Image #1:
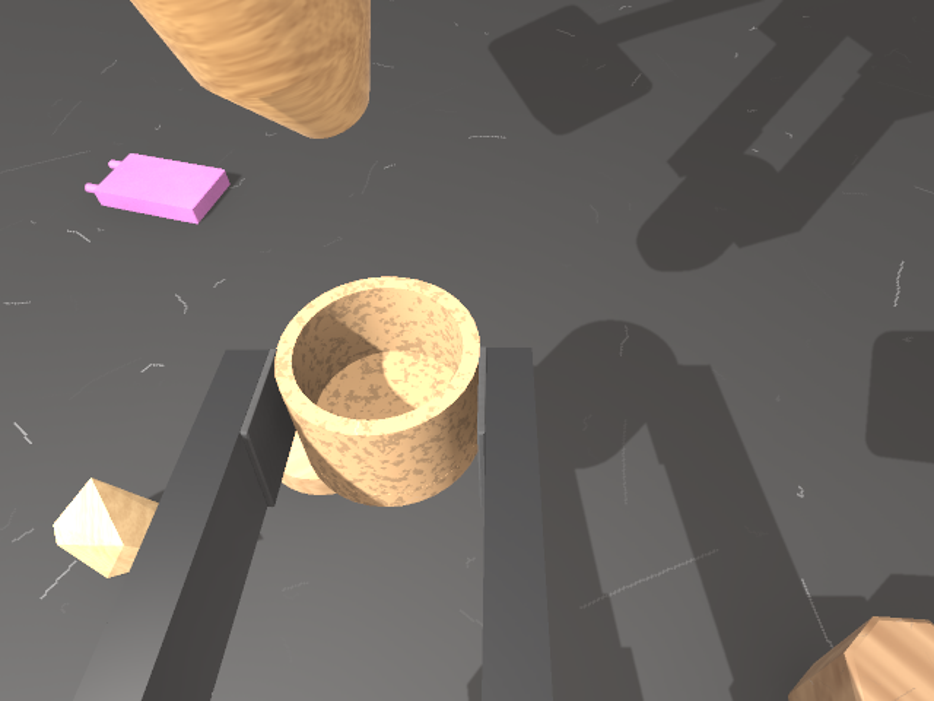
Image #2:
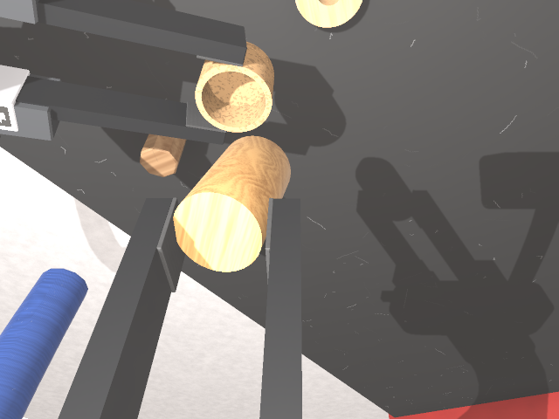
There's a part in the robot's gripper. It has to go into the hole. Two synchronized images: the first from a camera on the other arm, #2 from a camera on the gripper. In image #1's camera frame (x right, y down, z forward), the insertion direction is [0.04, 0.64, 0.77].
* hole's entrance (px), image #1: [377, 348]
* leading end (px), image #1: [331, 106]
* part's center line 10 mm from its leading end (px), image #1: [301, 58]
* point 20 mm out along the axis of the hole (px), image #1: [361, 273]
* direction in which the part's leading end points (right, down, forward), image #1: [0.28, 0.41, 0.87]
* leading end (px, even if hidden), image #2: [265, 154]
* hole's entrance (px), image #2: [233, 100]
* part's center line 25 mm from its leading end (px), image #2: [251, 177]
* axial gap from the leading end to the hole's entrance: 40.4 mm
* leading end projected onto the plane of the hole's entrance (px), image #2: [270, 104]
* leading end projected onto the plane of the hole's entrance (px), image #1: [368, 281]
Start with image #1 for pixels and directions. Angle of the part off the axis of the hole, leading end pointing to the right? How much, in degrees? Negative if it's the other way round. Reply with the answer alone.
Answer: +17
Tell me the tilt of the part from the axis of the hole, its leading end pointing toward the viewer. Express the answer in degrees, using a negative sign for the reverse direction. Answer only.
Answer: -10
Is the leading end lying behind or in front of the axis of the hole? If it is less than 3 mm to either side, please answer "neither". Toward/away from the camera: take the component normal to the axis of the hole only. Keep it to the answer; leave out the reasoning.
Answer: behind
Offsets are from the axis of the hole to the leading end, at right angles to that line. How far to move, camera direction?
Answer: 18.7 mm toward the camera.
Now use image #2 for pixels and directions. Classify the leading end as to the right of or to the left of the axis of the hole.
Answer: right
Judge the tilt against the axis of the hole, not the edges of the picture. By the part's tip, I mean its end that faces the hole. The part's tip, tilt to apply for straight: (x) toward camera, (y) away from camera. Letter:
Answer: x
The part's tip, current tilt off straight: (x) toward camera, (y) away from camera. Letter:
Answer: y
